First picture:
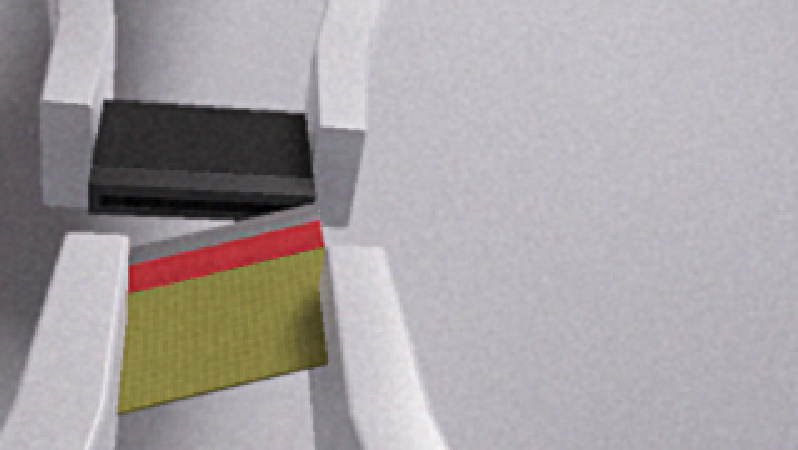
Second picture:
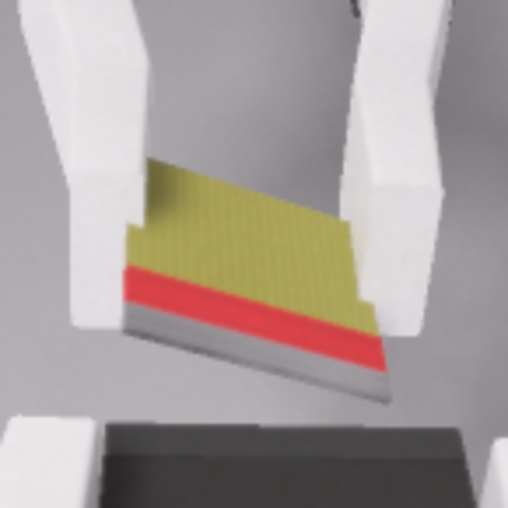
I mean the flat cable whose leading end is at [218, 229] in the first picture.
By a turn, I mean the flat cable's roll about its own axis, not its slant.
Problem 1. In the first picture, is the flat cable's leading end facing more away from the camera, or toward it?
Away
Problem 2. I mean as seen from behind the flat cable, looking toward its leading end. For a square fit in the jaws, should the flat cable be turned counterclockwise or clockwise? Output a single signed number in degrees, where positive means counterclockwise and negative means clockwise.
-19
